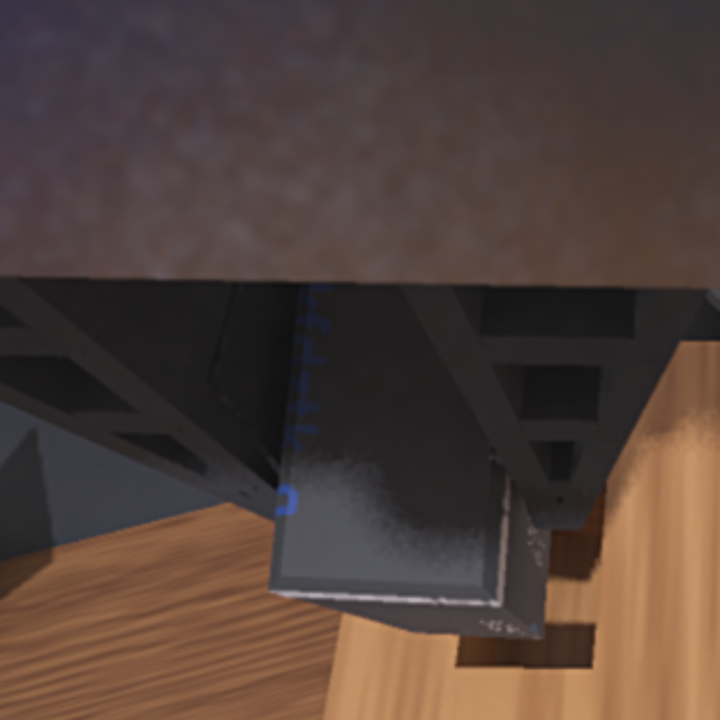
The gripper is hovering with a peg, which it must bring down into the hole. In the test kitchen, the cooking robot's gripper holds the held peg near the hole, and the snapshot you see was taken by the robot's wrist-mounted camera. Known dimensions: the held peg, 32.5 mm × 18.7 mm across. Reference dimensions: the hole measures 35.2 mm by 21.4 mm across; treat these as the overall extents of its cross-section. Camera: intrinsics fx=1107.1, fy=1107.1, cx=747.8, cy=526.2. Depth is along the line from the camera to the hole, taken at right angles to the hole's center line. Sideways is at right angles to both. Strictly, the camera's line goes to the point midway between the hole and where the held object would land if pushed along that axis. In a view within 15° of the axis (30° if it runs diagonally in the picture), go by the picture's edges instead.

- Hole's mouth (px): [534, 564]
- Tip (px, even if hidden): [488, 529]
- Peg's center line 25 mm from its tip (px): [468, 501]
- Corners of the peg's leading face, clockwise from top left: [441, 428], [549, 435], [536, 631], [425, 626]
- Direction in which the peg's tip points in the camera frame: [-0.13, 0.14, 0.98]
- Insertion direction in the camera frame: [-0.01, 0.44, 0.90]
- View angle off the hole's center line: 26°
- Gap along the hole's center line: 0.0129 m
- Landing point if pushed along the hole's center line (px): [505, 564]

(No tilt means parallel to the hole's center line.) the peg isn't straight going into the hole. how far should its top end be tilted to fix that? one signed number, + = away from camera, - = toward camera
+19°

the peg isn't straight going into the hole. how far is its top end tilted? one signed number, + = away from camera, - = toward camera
-19°

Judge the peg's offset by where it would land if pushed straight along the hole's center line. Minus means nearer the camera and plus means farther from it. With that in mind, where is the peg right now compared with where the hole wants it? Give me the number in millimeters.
+2.2 mm

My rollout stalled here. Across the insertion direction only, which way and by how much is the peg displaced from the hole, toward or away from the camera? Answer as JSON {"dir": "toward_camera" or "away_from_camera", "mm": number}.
{"dir": "away_from_camera", "mm": 2.2}
